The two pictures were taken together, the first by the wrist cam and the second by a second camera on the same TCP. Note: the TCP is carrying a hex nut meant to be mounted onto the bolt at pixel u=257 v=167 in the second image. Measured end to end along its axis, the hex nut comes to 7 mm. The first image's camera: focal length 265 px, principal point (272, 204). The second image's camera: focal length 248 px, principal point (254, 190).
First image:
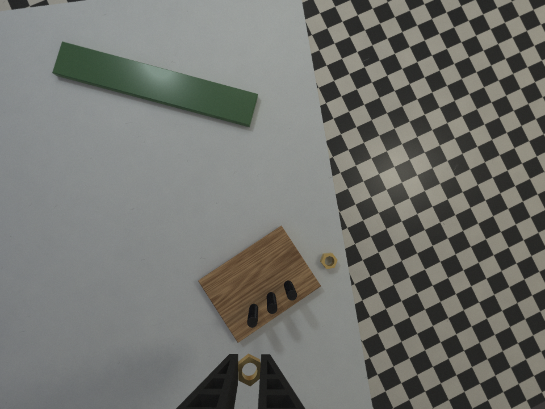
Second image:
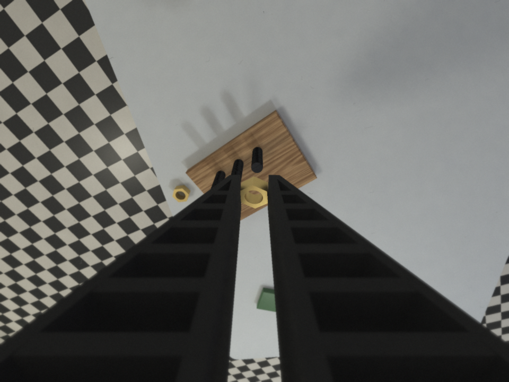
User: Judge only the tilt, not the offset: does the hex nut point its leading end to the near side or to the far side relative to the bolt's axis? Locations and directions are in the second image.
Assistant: near side

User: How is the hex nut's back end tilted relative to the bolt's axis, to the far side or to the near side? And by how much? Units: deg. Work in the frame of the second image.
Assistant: 12 degrees to the far side

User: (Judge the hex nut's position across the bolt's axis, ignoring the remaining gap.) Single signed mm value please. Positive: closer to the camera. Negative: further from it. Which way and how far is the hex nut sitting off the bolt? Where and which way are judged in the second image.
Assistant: 8.4
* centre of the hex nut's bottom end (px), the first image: (249, 367)
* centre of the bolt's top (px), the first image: (252, 322)
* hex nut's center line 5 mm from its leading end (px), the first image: (249, 370)
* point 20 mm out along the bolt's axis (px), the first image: (250, 334)
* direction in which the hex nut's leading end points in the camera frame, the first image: [-0.13, 0.25, 0.96]
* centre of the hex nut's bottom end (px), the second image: (255, 188)
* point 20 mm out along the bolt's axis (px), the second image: (256, 181)
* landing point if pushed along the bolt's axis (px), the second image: (256, 155)
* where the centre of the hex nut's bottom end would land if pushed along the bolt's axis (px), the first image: (252, 334)
